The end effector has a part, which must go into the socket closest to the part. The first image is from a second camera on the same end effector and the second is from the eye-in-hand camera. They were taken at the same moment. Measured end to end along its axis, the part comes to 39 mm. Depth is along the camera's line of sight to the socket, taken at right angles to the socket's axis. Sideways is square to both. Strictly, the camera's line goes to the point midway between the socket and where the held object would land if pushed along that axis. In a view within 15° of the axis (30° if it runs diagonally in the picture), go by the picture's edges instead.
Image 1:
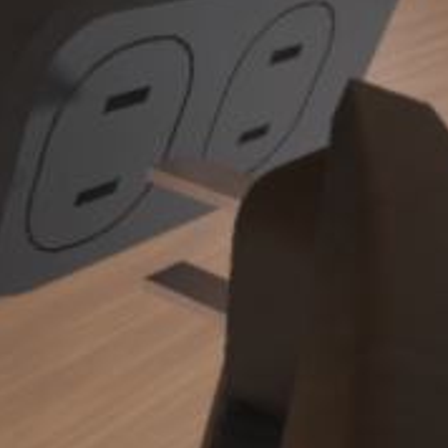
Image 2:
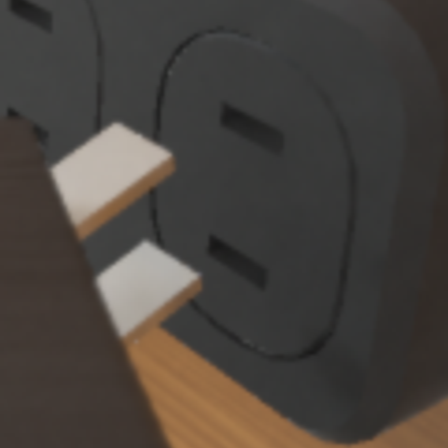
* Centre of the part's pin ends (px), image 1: (162, 220)
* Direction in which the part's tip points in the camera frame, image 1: [-0.82, -0.21, 0.53]
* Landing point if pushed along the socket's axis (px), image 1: (100, 168)
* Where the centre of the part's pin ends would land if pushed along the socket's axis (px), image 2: (253, 171)

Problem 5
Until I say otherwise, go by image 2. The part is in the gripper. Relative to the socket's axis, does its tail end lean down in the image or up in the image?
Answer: Down

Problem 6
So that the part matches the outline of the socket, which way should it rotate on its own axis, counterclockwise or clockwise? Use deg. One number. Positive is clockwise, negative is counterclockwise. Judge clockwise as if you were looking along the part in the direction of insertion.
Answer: 0
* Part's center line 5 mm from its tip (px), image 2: (116, 240)
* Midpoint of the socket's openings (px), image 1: (111, 147)
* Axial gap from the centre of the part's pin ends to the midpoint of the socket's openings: 9.8 mm
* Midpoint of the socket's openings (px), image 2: (244, 197)

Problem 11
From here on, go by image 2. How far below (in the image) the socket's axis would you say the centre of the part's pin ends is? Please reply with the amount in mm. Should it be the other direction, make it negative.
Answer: -1.7
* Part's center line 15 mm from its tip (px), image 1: (275, 266)

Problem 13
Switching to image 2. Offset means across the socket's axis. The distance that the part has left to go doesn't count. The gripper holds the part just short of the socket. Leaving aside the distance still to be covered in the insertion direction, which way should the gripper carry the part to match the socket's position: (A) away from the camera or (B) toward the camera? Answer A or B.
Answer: A

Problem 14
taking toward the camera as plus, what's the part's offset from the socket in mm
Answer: +2.3 mm

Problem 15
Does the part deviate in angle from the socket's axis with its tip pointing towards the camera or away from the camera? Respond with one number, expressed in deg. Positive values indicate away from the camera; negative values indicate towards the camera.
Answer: -11
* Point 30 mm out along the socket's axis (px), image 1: (319, 314)
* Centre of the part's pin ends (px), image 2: (163, 204)

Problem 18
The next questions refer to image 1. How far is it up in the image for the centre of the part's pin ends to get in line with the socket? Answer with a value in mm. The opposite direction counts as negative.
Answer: 2.6

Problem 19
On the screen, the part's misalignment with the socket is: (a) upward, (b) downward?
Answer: (b) downward
